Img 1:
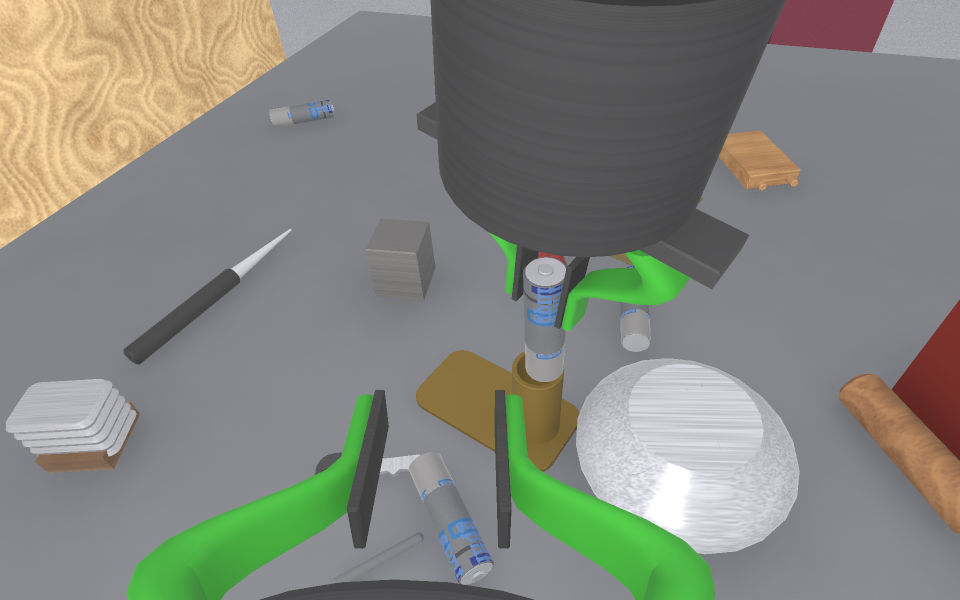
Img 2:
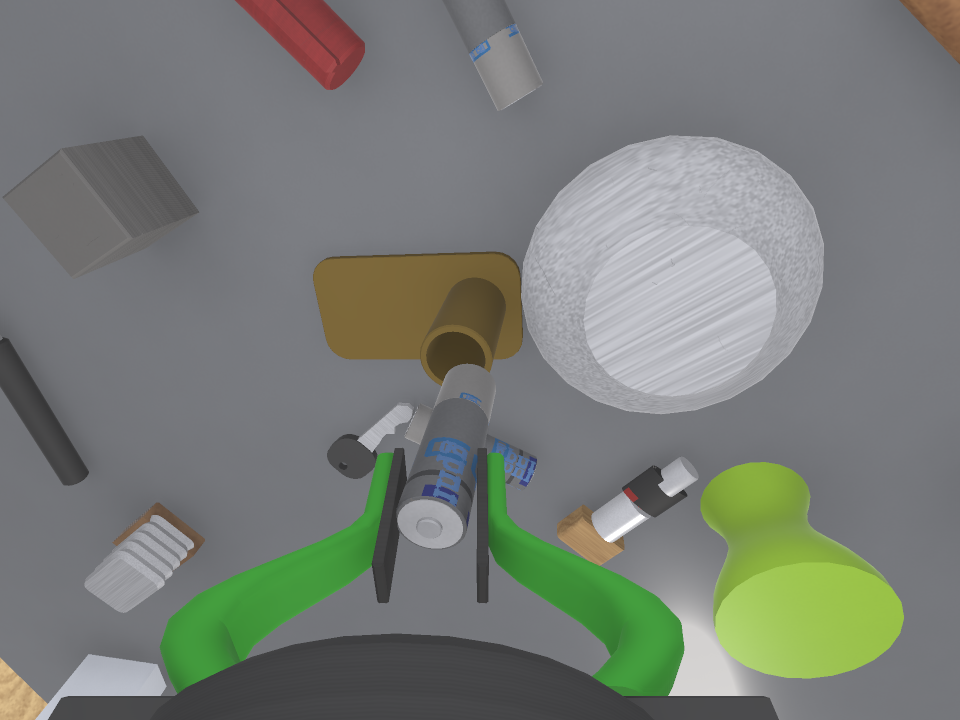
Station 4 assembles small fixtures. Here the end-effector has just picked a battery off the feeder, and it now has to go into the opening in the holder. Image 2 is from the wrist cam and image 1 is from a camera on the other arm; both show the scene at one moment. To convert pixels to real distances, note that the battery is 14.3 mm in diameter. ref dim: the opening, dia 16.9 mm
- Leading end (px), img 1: [544, 367]
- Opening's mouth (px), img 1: [538, 368]
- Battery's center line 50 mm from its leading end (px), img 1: [545, 271]
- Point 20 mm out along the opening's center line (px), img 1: [539, 334]
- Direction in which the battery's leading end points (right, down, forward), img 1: [0.07, 0.69, 0.72]
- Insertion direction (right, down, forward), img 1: [0.05, 0.71, 0.70]
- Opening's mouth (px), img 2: [455, 359]
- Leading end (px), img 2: [469, 385]
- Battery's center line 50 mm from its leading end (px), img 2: [430, 525]
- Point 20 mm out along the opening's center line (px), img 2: [441, 396]
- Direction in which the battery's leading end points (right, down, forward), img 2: [0.14, -0.50, 0.86]
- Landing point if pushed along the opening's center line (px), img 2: [474, 371]
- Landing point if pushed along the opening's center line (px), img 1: [543, 380]
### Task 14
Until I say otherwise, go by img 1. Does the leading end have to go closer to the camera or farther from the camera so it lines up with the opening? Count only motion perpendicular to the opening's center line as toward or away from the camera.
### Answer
Farther
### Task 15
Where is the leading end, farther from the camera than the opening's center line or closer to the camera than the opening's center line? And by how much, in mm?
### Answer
Closer, 5.9 mm
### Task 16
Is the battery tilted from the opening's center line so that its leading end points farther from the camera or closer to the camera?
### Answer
Farther
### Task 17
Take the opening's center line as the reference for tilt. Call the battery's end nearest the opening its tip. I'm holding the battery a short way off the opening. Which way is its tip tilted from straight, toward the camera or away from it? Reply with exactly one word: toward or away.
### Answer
away
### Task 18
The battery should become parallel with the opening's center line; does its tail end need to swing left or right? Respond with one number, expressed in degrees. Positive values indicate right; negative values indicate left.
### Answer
1
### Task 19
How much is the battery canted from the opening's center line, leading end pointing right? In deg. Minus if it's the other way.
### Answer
1
